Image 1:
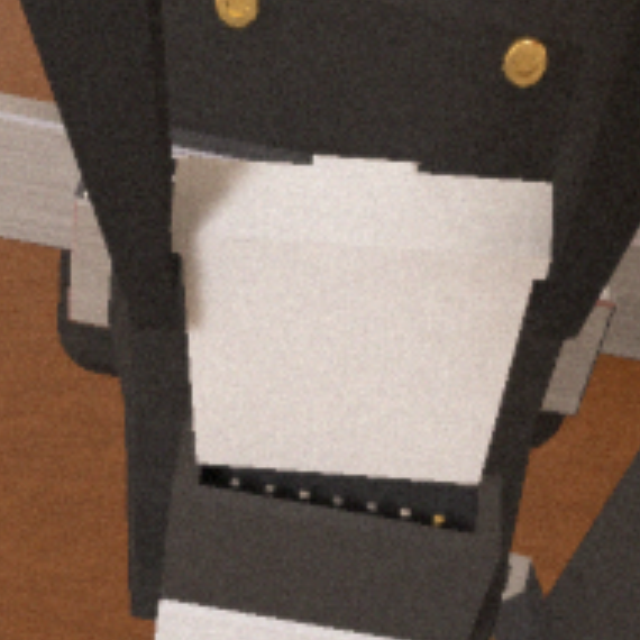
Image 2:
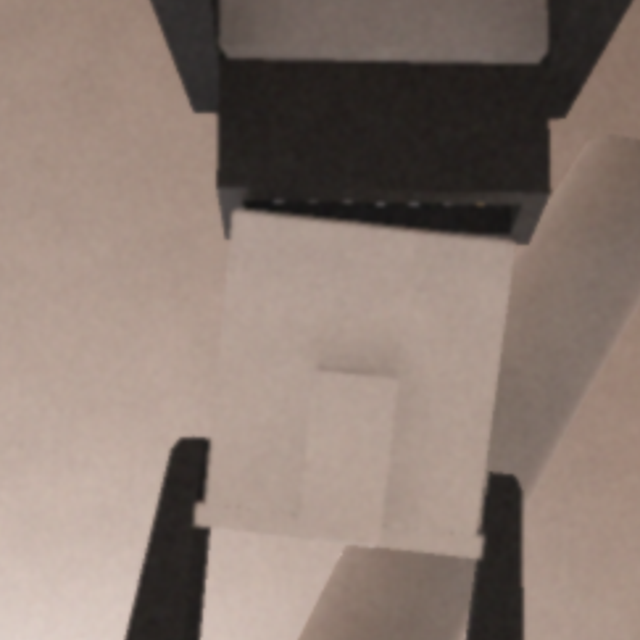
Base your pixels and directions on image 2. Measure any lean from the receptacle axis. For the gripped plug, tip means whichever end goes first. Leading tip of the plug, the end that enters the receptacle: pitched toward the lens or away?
Toward the lens

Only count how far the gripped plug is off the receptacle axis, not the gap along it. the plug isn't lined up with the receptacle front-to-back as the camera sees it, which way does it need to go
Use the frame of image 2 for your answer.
back, away from the camera

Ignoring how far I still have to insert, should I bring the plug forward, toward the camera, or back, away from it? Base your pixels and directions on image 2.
I should bring it back.

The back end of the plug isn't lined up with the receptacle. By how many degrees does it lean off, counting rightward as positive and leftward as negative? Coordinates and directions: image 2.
-7°

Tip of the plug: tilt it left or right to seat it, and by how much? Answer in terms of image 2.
Left by 7°

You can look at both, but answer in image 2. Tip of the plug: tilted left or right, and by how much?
Right by 7°
